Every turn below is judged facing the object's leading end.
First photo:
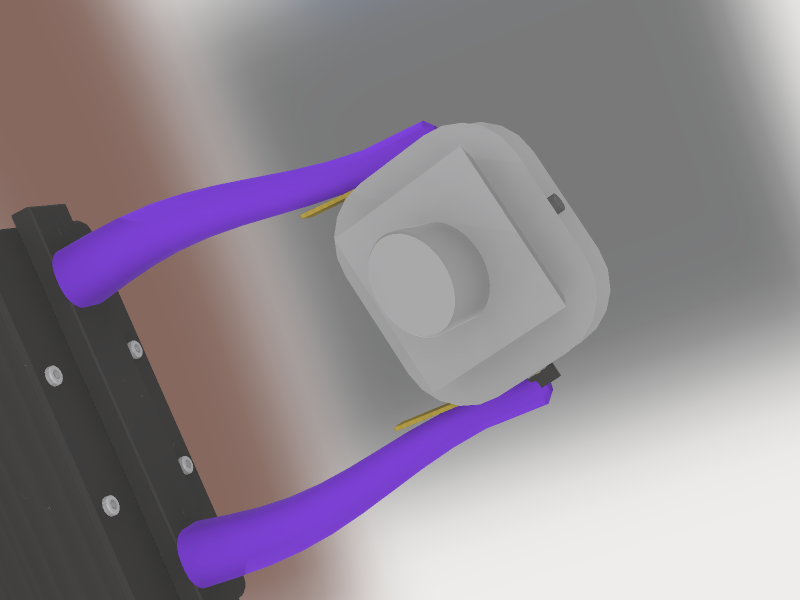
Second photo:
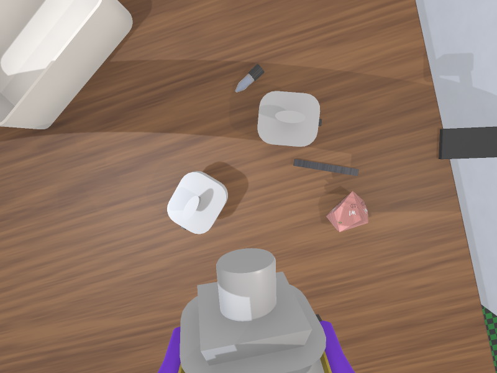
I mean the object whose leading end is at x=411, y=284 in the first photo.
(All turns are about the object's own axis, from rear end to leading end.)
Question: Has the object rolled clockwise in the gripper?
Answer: No
